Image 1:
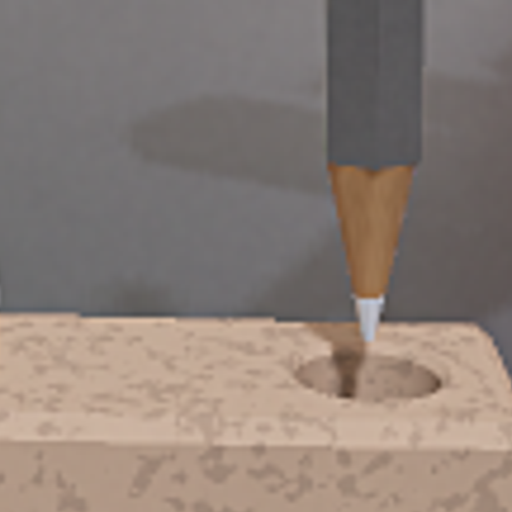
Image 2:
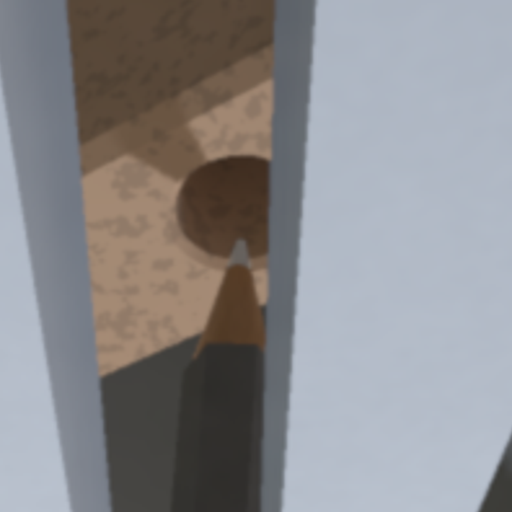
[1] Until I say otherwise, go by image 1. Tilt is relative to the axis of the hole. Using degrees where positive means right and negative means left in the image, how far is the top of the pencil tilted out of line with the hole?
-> -3°
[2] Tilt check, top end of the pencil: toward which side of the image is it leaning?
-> Left
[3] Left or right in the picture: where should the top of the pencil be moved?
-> Right
